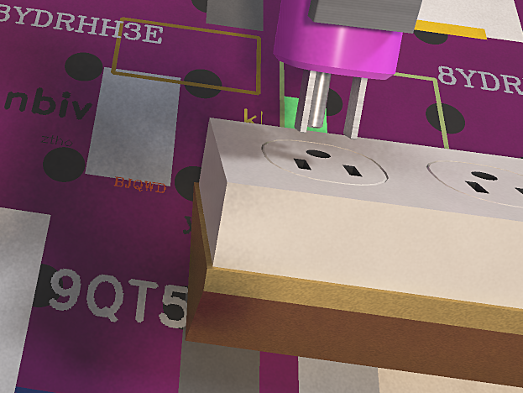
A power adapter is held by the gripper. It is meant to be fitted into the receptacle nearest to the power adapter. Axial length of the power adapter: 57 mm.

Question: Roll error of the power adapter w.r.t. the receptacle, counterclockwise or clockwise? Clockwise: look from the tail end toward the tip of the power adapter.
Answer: counterclockwise
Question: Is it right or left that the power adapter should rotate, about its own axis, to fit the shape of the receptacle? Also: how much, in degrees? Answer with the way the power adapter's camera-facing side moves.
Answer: 3° left
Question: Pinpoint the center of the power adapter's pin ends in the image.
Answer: [319, 130]
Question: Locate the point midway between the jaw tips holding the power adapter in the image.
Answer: [333, 2]
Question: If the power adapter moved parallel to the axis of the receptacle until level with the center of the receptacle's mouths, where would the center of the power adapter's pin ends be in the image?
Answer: [313, 159]
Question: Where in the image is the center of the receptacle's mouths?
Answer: [322, 160]
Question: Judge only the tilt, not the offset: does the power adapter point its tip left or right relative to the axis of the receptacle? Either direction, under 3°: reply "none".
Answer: none
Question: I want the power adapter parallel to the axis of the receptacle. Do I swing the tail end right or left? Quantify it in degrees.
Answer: 2° right
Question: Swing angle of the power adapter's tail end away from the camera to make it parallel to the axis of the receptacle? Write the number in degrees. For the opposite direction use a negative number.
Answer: -6
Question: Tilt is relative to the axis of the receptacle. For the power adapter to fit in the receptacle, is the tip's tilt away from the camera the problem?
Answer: No
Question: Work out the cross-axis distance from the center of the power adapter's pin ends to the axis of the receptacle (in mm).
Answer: 2.5
